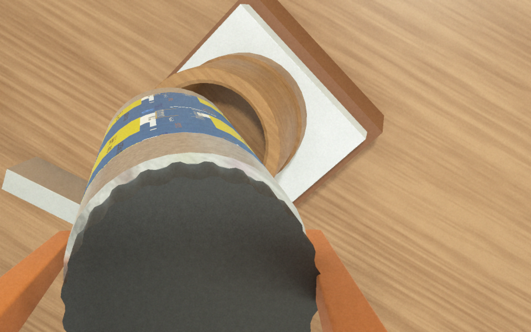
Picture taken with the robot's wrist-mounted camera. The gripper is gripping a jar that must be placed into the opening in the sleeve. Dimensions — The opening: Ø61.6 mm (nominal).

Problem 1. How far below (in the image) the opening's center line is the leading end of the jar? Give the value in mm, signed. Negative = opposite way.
-5.8
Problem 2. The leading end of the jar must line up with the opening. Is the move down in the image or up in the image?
down
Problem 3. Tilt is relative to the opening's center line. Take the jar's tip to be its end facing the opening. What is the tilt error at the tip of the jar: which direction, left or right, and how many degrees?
Left, 24°
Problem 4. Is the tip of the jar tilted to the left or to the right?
The tip is tilted to the left.
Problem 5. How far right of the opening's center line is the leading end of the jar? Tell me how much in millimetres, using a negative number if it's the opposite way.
-2.5
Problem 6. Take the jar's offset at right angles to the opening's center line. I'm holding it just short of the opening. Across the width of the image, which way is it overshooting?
To the left.
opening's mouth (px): (206, 143)
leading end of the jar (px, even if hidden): (170, 151)
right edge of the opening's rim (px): (264, 146)
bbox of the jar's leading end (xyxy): [108, 91, 229, 208]
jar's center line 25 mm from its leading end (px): (172, 166)
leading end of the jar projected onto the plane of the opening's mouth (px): (201, 132)
